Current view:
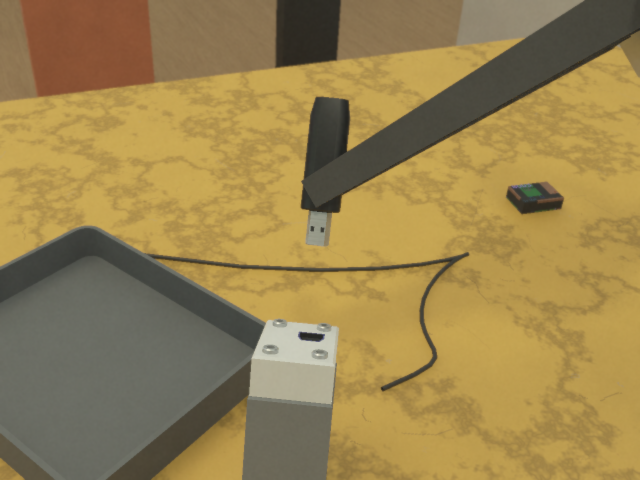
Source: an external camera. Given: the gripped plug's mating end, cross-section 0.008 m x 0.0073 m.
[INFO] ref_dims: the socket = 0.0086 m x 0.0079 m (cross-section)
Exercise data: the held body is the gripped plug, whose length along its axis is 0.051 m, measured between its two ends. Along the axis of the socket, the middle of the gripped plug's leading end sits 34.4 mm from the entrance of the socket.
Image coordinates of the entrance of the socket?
(311,336)
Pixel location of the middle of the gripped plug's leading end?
(316,245)
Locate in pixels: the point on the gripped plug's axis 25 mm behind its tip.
(324,174)
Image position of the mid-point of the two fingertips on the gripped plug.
(310,194)
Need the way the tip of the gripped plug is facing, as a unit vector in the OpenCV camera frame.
[-0.11, 0.99, 0.06]
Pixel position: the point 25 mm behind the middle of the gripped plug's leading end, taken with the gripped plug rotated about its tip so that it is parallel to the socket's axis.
(322,174)
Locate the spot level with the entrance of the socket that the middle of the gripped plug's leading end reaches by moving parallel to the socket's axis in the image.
(308,337)
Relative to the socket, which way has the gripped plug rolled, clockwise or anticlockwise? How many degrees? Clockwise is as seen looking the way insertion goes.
clockwise, 2.8°
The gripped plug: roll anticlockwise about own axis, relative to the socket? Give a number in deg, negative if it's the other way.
-2.8
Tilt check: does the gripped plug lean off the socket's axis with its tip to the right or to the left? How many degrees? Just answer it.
left, 1.4°
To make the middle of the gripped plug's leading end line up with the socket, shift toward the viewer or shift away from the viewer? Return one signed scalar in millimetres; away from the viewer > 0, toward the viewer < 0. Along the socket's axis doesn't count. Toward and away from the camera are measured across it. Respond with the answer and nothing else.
1
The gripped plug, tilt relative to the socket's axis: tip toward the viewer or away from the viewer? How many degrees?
toward, 8.7°
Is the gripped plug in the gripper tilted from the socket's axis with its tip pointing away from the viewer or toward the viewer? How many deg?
toward, 8.7°
